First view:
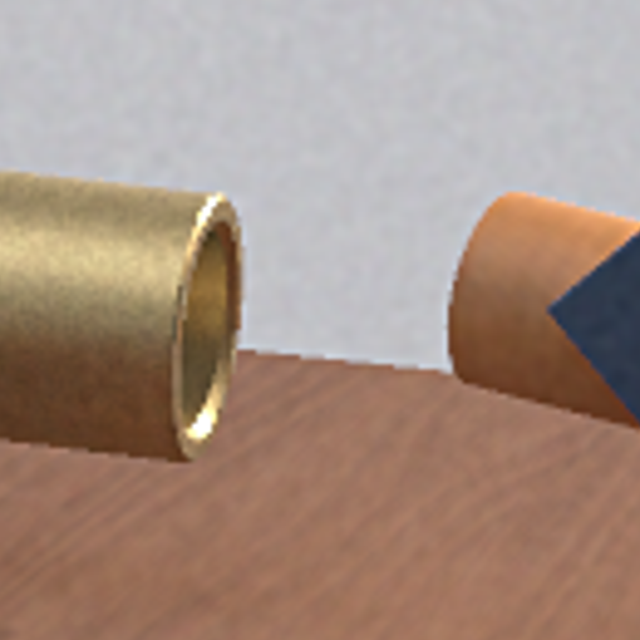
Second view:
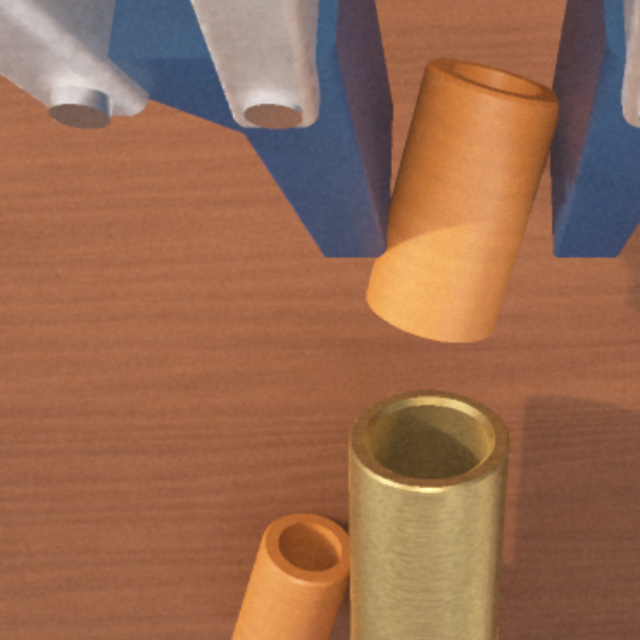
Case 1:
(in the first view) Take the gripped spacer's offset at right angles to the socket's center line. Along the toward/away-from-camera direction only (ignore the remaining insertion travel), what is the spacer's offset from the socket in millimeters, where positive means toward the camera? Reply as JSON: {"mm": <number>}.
{"mm": 0.8}

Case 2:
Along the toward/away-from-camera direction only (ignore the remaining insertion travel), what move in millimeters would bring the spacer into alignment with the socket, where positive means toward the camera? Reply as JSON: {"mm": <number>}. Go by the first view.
{"mm": -0.8}

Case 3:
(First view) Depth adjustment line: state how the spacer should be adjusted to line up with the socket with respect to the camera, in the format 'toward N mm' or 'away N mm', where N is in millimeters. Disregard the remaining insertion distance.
away 0.8 mm

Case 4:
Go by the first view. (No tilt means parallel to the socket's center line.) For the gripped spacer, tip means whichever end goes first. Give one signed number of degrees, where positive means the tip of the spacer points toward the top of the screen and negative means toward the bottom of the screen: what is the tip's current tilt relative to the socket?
7

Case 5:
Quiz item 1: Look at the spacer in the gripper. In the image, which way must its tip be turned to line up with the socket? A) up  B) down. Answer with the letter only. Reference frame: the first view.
B

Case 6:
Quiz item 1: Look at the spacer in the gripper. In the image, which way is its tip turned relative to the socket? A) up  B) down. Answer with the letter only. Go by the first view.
A

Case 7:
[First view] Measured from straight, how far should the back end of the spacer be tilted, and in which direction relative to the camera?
12°, away from the camera

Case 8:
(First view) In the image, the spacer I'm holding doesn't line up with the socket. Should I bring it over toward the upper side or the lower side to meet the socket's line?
lower

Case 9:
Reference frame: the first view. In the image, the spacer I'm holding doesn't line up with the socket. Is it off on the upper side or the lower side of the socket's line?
upper
